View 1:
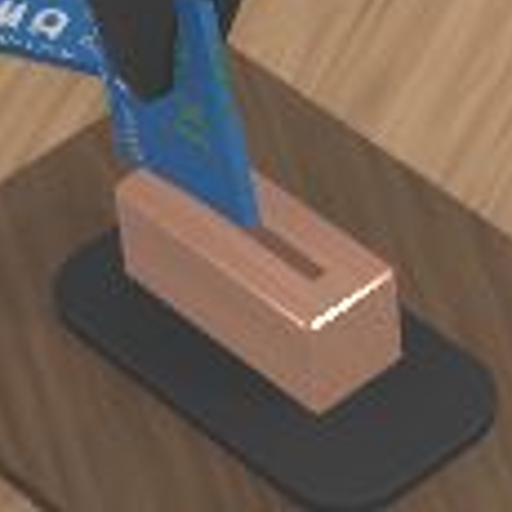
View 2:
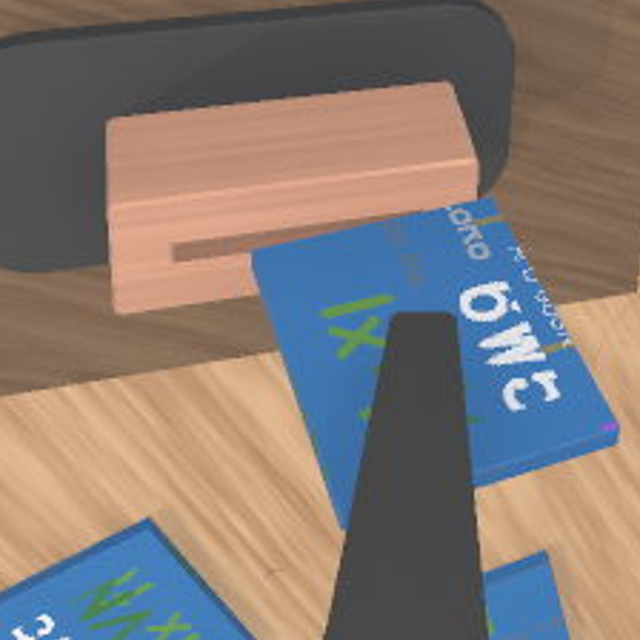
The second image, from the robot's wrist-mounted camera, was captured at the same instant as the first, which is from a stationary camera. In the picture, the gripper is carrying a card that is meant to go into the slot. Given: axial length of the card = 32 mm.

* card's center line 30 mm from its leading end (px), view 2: (478, 459)
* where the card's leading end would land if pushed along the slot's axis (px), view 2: (367, 200)
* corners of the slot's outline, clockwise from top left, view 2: (172, 245), (422, 210), (421, 229), (173, 265)
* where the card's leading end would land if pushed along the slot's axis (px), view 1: (193, 215)
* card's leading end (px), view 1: (189, 188)

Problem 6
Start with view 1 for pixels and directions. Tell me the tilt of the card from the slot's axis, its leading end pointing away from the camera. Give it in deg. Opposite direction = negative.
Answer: -6
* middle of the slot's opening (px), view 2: (300, 237)
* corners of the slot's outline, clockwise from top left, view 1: (177, 183), (193, 173), (328, 270), (312, 280)

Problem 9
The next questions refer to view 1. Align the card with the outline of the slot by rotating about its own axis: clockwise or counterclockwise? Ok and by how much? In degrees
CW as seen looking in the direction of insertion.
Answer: 0 degrees
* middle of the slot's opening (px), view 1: (252, 226)

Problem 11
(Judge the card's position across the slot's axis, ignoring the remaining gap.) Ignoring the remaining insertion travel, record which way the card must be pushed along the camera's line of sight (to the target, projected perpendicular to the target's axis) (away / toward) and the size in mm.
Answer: Toward, 3.2 mm

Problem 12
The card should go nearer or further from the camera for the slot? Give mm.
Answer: Nearer, 3.2 mm.
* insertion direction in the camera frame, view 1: [0.07, 0.83, 0.55]
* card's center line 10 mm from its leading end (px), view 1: (174, 120)
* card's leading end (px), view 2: (374, 229)

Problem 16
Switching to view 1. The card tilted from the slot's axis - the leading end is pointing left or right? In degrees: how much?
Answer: right, 5 degrees

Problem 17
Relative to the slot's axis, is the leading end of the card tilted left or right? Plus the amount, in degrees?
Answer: right, 5 degrees
